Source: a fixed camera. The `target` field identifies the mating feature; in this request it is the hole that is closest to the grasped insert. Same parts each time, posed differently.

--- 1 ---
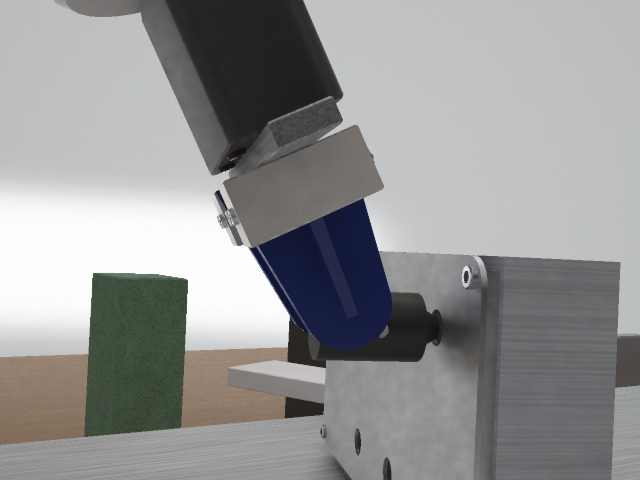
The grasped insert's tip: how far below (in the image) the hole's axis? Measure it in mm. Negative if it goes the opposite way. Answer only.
0.0

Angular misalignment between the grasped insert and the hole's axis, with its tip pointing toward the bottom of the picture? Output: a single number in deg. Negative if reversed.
0

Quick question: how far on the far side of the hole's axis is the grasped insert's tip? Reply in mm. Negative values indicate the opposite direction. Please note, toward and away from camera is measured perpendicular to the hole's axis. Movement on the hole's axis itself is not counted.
0.0

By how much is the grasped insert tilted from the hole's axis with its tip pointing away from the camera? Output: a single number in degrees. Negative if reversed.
0
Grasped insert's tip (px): (435,327)
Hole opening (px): (435,327)
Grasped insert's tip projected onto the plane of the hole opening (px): (435,327)
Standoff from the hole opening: 0.2 mm

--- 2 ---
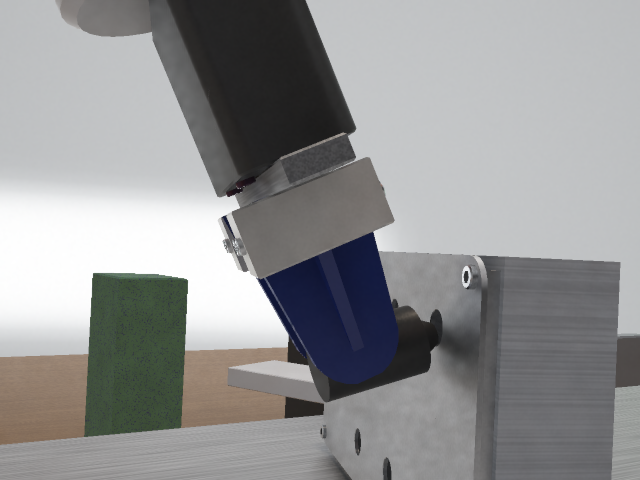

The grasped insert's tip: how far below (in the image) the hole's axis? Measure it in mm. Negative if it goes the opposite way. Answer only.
1.7

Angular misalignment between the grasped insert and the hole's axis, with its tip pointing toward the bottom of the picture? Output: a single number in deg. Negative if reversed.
-16

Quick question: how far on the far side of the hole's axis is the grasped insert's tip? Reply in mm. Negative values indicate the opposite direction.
-0.7

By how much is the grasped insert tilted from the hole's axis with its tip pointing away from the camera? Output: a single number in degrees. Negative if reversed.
3
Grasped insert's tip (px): (433,333)
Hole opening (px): (435,327)
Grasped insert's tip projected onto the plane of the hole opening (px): (436,333)
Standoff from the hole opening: 1.1 mm

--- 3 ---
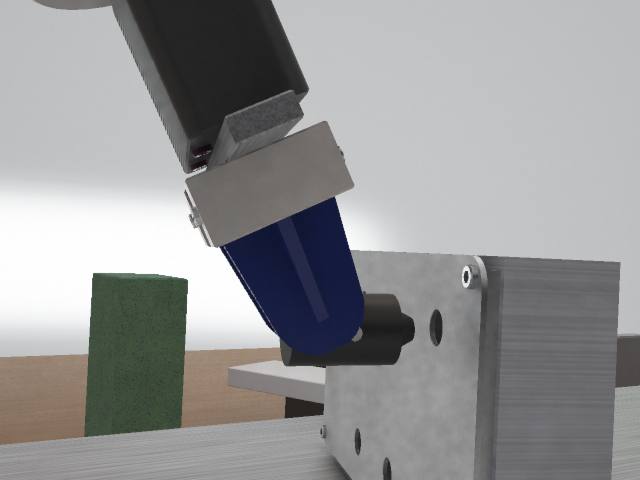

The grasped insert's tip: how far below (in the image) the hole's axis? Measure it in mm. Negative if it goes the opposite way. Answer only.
0.6

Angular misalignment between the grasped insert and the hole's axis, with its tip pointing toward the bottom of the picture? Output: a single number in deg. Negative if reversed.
-1

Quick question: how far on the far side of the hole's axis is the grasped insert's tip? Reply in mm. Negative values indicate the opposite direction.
-4.5

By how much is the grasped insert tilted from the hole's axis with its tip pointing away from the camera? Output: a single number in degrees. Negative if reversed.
2
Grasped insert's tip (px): (410,329)
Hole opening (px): (435,327)
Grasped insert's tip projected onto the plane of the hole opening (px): (441,330)
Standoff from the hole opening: 9.0 mm
